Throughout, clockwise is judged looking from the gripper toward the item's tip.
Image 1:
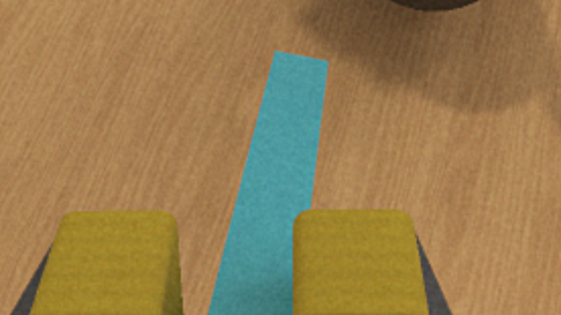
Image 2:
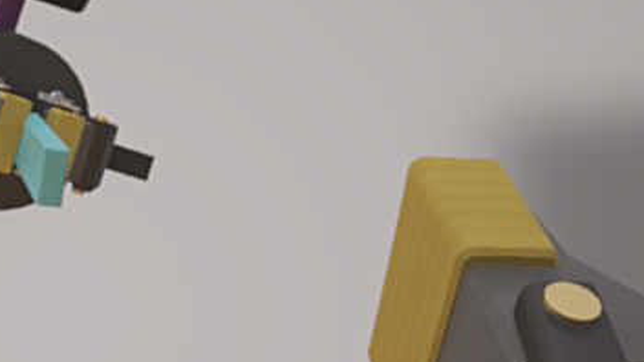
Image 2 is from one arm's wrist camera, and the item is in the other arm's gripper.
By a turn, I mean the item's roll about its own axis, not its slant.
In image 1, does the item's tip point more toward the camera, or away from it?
away
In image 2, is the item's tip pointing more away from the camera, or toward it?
toward
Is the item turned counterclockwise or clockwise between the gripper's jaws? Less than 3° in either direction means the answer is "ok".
clockwise
